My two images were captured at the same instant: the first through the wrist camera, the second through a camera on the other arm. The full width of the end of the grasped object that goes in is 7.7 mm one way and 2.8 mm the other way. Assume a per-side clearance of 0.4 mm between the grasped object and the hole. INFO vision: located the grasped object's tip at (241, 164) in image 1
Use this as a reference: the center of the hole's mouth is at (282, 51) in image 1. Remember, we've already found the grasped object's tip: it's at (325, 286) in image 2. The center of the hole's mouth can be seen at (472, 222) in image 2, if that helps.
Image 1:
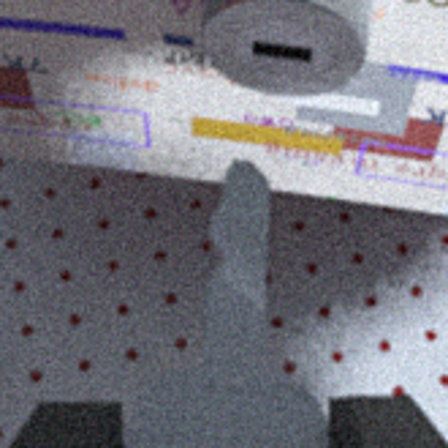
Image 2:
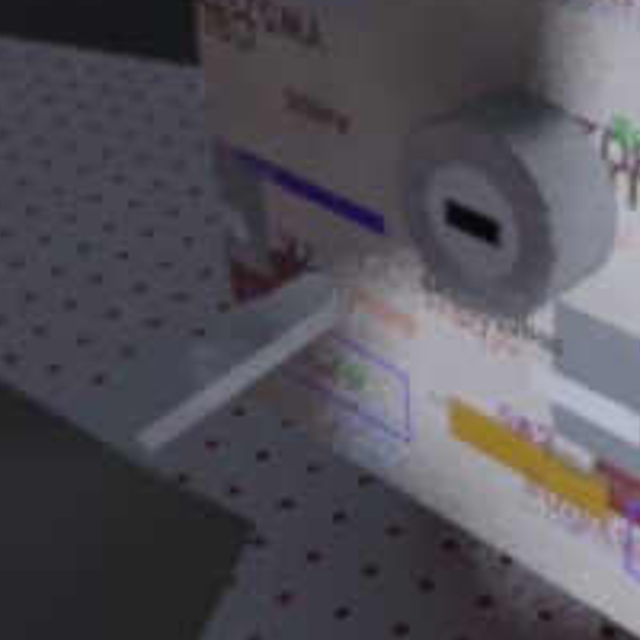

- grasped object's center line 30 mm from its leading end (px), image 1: (230, 378)
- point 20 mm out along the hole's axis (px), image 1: (263, 172)
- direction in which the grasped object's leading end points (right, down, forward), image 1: [0.03, -0.95, 0.32]
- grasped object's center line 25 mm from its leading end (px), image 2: (141, 410)
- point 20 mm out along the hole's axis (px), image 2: (338, 298)
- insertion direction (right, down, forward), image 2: [0.66, -0.41, 0.63]
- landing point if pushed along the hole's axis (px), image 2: (452, 216)
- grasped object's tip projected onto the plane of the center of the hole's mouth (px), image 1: (260, 50)
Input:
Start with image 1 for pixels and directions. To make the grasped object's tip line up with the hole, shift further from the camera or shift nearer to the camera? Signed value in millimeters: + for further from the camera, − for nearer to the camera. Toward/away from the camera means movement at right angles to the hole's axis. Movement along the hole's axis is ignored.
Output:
-1
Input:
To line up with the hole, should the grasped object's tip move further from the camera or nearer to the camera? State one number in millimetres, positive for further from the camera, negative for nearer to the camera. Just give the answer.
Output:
-1
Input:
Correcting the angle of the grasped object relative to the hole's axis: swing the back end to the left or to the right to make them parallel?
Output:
left
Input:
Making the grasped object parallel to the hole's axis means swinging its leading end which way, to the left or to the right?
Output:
right
